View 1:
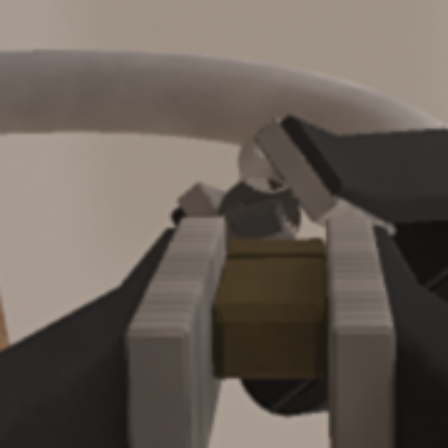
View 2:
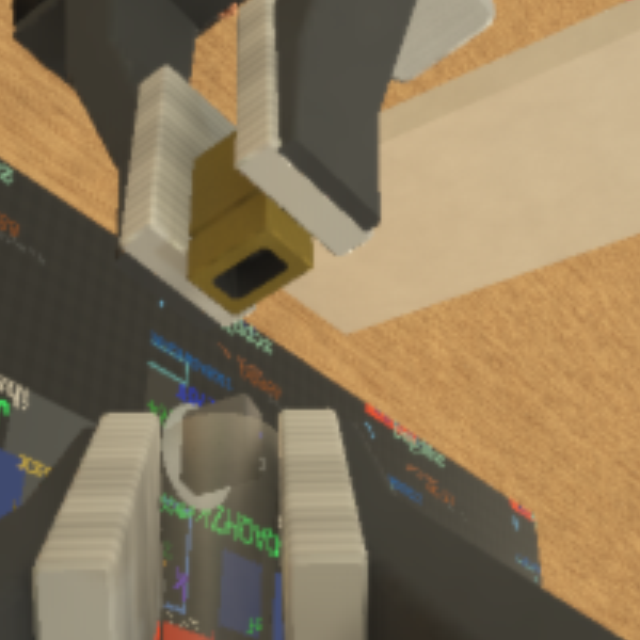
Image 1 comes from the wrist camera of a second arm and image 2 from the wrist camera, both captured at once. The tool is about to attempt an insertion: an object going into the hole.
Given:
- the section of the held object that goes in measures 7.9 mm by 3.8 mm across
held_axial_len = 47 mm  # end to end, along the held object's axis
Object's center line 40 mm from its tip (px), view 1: (269, 168)
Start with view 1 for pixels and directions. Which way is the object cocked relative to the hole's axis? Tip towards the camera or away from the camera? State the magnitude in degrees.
0 deg
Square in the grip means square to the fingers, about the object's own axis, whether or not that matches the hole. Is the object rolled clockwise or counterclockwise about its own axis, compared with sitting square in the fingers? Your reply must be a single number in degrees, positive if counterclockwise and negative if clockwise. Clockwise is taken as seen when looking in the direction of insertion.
+23
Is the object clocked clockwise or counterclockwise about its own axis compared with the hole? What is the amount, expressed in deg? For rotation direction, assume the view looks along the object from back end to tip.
Clockwise, 17 deg
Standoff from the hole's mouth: 19.2 mm
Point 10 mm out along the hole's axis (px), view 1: (280, 245)
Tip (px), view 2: (221, 411)
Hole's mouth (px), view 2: (250, 274)
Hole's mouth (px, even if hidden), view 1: (277, 268)
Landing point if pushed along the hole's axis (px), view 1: (249, 270)
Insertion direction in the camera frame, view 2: [-0.04, -0.66, 0.75]
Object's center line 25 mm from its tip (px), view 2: (217, 620)
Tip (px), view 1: (257, 228)
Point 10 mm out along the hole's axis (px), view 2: (250, 334)
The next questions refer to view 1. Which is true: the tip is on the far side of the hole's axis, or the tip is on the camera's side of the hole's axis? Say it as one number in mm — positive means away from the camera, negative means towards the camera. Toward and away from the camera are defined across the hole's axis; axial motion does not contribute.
+0.8
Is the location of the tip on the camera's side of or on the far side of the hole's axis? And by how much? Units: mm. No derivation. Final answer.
Far side, 0.8 mm
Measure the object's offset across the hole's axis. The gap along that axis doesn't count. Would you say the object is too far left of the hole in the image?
Yes
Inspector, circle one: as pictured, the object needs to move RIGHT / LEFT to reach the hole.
Right
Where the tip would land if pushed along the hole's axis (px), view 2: (224, 289)
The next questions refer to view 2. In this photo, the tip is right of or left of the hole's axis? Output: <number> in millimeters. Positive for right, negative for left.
-3.1
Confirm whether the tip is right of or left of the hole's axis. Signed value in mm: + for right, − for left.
-3.1
